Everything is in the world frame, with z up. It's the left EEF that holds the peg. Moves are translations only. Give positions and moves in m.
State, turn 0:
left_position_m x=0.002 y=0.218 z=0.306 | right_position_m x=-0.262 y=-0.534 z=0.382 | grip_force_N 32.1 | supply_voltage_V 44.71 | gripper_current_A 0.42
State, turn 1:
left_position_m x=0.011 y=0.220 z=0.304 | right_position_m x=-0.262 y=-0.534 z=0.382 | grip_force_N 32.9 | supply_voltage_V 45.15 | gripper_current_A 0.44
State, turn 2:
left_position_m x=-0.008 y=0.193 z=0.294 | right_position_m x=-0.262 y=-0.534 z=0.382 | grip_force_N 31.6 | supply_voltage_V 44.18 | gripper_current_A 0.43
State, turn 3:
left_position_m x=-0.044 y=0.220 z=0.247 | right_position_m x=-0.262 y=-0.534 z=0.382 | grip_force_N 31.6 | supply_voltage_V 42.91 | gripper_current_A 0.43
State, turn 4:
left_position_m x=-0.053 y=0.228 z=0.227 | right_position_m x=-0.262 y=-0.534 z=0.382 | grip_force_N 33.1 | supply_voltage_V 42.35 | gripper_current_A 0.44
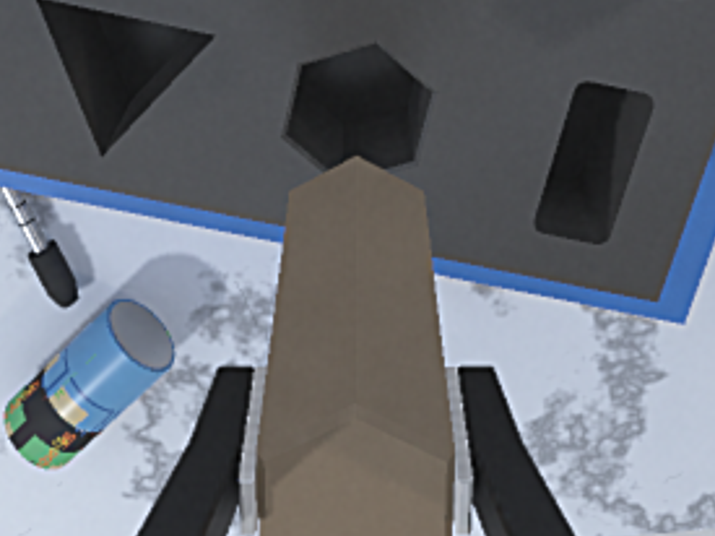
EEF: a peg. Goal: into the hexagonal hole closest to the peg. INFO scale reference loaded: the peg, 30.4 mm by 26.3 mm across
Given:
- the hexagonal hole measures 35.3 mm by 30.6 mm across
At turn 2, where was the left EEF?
x=-0.008 y=0.193 z=0.294
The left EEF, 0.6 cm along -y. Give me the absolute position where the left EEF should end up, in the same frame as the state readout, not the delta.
x=-0.053 y=0.222 z=0.227
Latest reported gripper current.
0.44 A
